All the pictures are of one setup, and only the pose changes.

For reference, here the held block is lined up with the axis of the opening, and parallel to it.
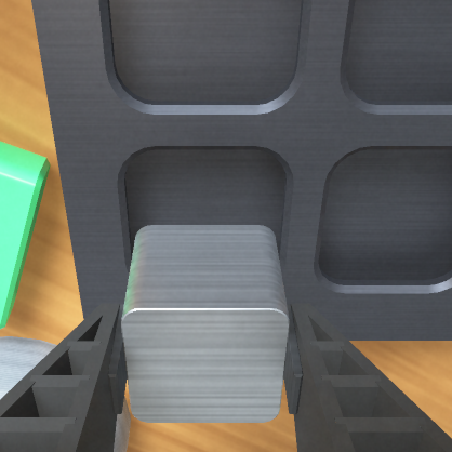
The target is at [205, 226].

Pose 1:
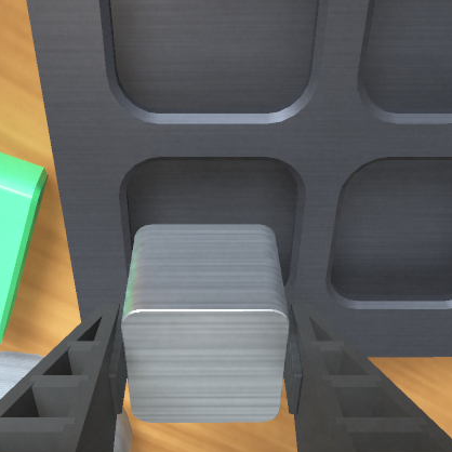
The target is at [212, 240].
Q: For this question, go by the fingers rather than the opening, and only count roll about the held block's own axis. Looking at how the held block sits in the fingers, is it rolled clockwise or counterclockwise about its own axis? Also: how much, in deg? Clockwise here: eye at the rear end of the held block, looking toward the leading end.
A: 0 deg
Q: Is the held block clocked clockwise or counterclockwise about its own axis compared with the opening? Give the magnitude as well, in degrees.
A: 0 deg
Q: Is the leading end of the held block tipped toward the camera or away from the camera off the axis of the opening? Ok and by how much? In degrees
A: 0 deg
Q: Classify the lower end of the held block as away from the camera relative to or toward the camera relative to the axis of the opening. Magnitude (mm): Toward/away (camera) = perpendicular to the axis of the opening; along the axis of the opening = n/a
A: away, 1 mm
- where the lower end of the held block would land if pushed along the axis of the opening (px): [204, 244]

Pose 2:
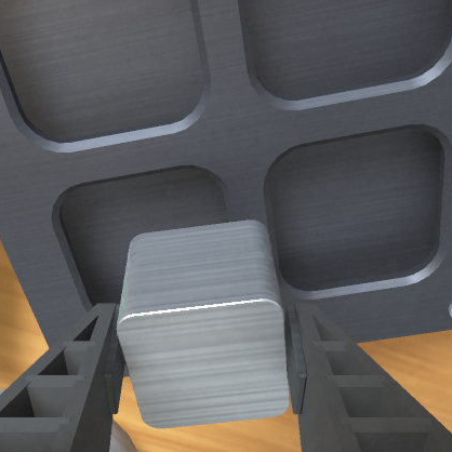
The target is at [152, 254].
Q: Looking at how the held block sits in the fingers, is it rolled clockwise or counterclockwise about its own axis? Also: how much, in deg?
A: counterclockwise, 8 deg
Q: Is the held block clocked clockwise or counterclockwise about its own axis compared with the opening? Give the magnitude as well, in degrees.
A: clockwise, 3 deg
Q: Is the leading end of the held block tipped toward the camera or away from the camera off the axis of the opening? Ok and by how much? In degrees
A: 0 deg
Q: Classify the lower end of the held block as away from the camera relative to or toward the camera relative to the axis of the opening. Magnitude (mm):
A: toward, 2 mm
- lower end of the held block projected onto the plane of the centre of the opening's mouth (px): [204, 247]

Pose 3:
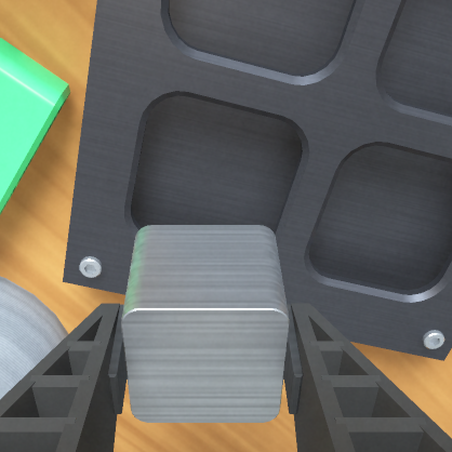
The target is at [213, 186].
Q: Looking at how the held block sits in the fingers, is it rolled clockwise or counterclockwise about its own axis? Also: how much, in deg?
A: 0 deg
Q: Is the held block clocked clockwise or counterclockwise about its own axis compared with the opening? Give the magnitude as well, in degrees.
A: counterclockwise, 14 deg
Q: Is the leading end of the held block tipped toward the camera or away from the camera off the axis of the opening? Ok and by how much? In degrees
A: toward, 4 deg
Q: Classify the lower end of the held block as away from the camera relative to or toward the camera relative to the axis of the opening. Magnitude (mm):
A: away, 7 mm
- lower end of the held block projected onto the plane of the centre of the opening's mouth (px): [207, 218]

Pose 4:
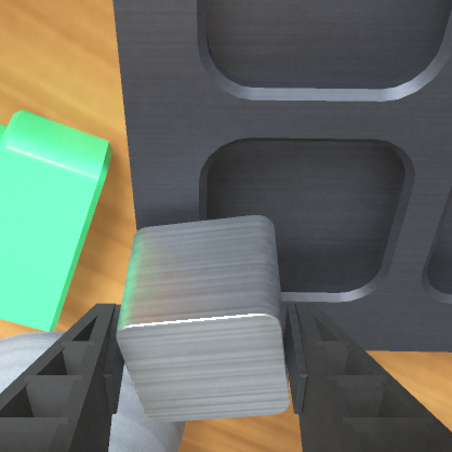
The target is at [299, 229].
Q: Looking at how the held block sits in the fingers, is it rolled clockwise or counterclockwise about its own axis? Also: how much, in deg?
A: counterclockwise, 9 deg
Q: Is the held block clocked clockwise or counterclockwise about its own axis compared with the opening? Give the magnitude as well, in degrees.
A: counterclockwise, 9 deg
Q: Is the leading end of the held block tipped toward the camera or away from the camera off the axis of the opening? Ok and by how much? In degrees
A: 0 deg
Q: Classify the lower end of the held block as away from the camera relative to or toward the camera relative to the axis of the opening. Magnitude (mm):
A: away, 6 mm
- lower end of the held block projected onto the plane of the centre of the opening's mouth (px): [211, 264]

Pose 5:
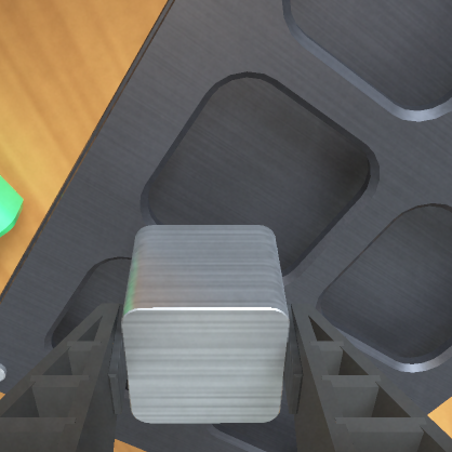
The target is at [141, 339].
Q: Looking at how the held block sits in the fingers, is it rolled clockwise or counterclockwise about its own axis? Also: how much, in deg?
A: 0 deg
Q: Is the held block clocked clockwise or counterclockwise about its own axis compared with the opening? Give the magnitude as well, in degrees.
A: counterclockwise, 34 deg
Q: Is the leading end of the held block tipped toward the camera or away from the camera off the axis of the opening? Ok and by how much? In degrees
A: 0 deg
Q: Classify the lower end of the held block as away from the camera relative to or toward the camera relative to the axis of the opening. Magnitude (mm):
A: toward, 19 mm
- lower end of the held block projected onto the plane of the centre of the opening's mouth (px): [205, 261]

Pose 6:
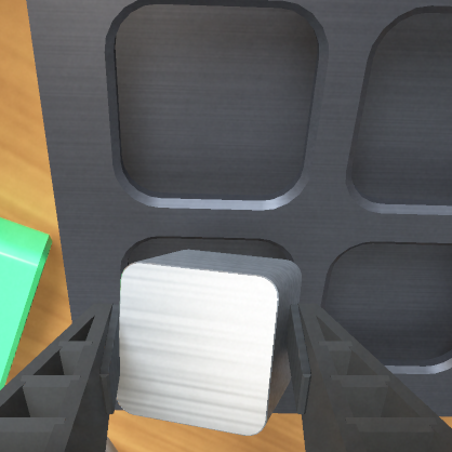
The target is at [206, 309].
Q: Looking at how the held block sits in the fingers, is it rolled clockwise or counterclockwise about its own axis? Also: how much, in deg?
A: clockwise, 4 deg
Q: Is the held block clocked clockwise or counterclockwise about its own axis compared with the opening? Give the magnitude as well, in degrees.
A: counterclockwise, 2 deg
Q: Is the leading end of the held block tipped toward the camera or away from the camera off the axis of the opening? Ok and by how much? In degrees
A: away, 28 deg
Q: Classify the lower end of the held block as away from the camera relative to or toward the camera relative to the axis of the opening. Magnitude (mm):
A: toward, 7 mm
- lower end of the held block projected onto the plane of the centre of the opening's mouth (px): [229, 280]

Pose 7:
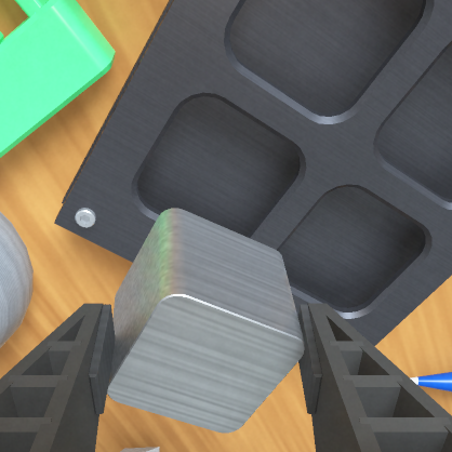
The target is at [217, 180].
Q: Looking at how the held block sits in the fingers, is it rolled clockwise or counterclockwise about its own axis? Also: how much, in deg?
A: clockwise, 28 deg
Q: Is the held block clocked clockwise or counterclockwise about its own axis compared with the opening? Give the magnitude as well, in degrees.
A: counterclockwise, 4 deg
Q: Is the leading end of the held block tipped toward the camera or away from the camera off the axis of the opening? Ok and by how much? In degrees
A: toward, 2 deg
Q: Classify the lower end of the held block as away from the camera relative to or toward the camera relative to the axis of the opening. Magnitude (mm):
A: toward, 2 mm
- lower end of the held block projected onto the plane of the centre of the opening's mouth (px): [199, 173]
